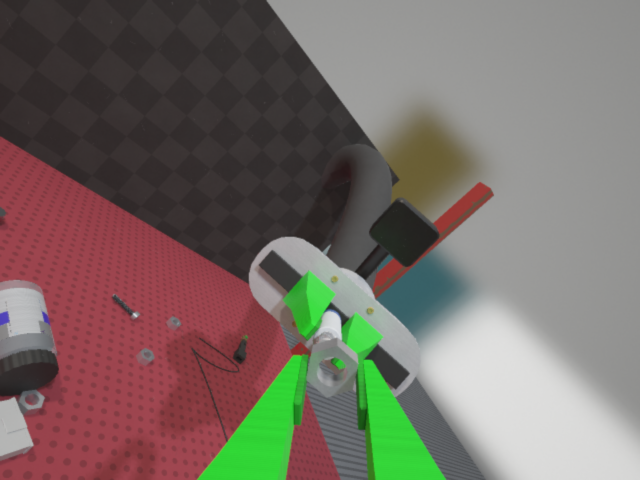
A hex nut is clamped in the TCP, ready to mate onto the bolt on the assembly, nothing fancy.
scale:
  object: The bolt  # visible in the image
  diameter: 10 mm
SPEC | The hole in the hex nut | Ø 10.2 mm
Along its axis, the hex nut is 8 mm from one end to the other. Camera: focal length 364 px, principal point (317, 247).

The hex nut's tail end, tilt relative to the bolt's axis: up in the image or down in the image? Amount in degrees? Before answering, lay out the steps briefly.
Leading end at (332, 361)
10 mm back along its center line: (331, 373)
If it were straight, that would be at (332, 370)
The difference has a component of 3.8 px down in the image
At about 3.06 px/mm, that's 3.8 / 3.06 = 1.2 mm
Its tail end leans asin(1.2 / 10) = 7° that way, so its leading end points up in the image
Answer: down, 7°

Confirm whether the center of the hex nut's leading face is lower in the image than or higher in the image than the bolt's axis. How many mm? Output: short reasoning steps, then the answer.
Leading end at (332, 361), bolt at (326, 349)
Gap along the axis ≈ 30.9 mm
Pushed straight on, it lands at (333, 341)
Its miss has a component of 8.0 px up in the image
Scale that way ≈ 2.28 px/mm
Offset = 8.0 / 2.28 = 3.5 mm
Answer: higher, 3.5 mm
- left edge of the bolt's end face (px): (315, 349)
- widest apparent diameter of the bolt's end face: 22 px
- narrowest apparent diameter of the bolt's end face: 21 px
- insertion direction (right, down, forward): [0.05, 0.03, 1.00]
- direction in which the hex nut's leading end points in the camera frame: [0.06, -0.10, 0.99]
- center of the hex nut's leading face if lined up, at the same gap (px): (323, 371)
